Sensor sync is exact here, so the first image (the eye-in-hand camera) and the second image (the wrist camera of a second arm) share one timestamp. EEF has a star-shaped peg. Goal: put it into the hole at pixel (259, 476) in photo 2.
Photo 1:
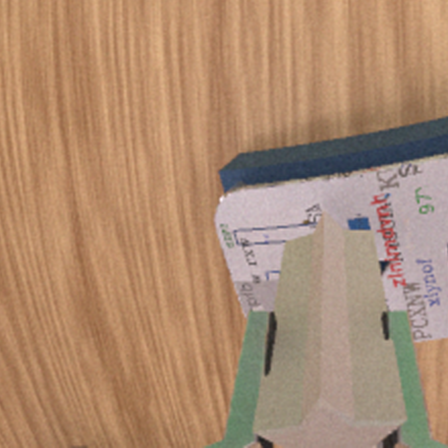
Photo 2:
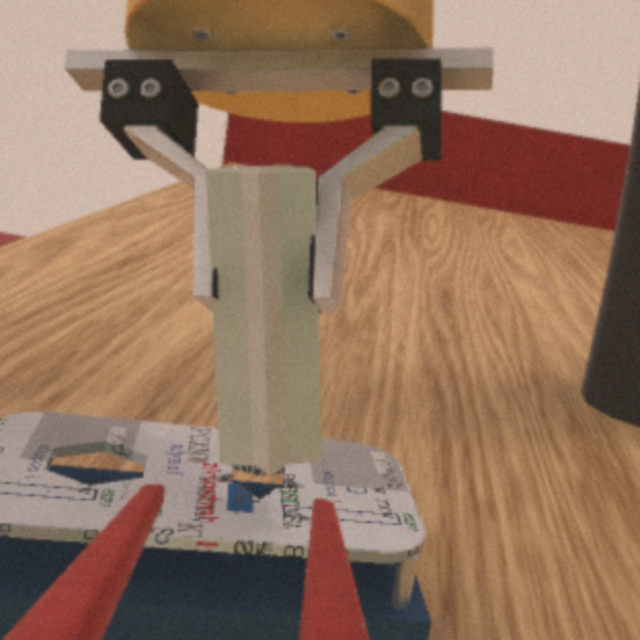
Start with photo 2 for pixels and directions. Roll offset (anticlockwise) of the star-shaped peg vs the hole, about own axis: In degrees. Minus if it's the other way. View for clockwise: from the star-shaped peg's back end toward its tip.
-5
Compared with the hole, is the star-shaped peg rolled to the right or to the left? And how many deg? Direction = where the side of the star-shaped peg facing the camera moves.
Left, 5°
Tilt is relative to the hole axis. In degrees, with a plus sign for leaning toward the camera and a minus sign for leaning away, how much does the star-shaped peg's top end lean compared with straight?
-3°
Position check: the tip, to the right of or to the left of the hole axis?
Right
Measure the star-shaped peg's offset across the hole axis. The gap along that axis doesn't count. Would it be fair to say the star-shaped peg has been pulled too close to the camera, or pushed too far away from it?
pulled
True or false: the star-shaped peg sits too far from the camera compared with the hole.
False
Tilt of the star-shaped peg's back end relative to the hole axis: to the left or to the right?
Left
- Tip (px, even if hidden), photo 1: (331, 247)
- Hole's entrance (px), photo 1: (355, 277)
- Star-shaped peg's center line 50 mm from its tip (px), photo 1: (331, 360)
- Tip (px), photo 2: (272, 458)
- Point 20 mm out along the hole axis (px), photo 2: (268, 410)
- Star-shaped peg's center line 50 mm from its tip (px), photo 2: (265, 264)
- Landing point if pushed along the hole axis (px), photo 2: (264, 510)
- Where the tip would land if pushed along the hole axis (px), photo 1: (339, 225)
